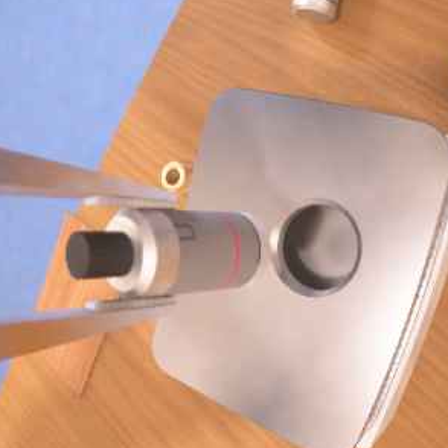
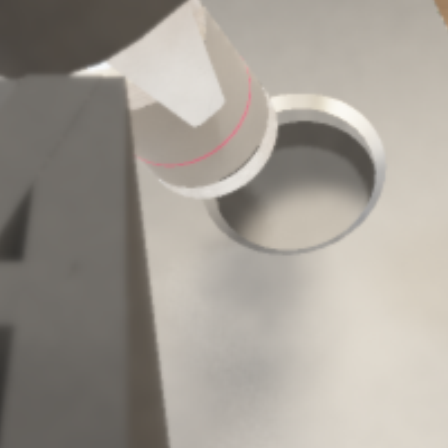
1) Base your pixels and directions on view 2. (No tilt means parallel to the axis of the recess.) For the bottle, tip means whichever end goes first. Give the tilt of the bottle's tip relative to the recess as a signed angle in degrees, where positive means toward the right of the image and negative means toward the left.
+11°
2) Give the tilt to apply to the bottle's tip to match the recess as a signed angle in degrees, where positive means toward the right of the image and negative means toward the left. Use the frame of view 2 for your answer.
-11°
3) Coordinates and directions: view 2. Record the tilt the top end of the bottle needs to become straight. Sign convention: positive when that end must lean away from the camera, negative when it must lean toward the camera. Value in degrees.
5°
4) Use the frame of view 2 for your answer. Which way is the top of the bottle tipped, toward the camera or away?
toward
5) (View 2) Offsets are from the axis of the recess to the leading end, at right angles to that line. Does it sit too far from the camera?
No.
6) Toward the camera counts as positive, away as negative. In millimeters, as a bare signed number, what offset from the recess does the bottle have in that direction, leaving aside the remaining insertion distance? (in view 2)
5
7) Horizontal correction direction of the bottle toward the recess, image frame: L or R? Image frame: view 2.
R
